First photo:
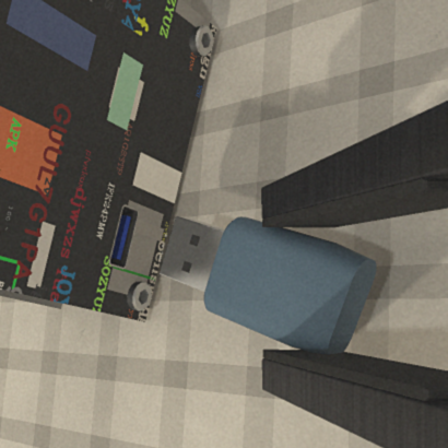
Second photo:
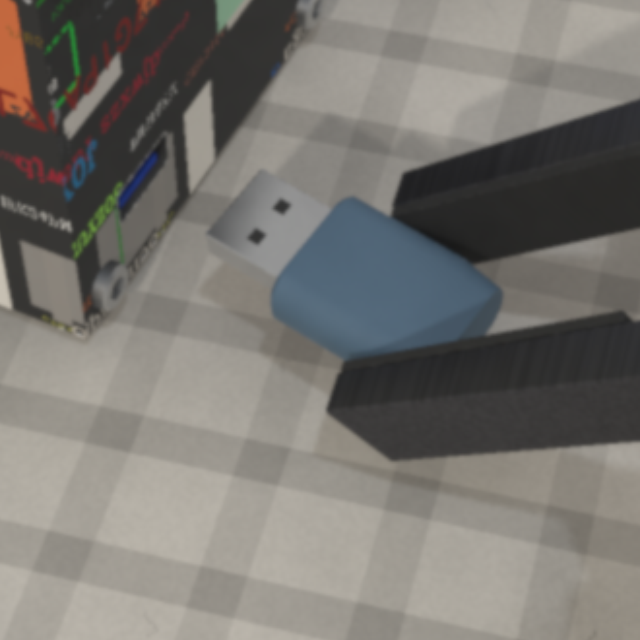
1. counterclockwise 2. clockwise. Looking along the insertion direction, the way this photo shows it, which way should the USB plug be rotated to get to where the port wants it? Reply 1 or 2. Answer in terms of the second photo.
2
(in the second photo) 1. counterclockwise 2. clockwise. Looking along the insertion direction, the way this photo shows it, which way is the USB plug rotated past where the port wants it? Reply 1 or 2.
1
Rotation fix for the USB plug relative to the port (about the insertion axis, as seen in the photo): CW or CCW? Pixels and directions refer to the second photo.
CW
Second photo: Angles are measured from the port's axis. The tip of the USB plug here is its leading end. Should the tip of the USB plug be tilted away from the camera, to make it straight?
No
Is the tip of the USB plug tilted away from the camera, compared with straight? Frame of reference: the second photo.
Yes
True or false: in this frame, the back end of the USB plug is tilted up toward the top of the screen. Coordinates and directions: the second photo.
False
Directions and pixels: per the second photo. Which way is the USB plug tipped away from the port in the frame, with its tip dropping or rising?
rising
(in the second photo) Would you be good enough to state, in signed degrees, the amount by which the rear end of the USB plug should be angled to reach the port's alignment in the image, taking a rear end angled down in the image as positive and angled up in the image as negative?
-9°
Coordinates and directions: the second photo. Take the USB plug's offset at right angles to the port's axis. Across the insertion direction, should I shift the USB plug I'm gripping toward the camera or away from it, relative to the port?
I should shift it away from the camera.
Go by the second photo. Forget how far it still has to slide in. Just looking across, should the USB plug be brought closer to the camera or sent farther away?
farther away
